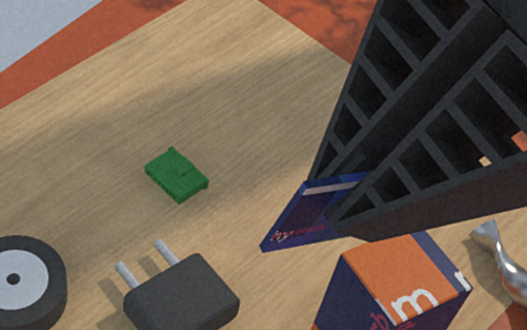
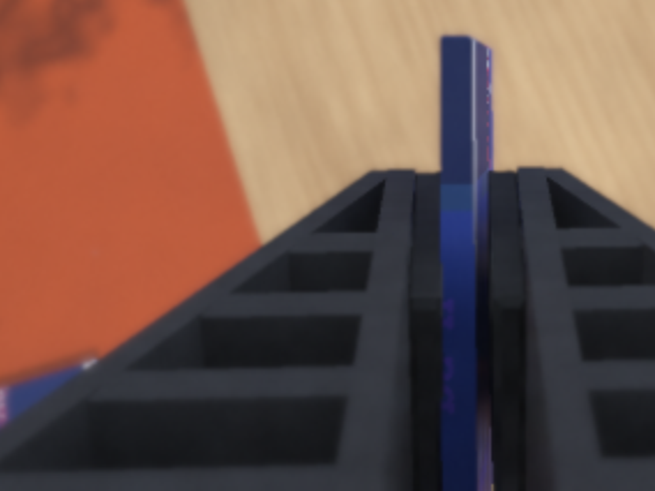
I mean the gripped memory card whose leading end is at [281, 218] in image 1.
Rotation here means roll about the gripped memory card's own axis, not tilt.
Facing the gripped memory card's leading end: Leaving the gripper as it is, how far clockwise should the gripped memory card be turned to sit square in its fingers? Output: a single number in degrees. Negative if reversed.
-4
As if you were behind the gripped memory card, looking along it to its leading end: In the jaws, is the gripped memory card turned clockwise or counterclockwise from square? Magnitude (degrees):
Counterclockwise, 4°
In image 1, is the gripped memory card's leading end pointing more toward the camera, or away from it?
Toward
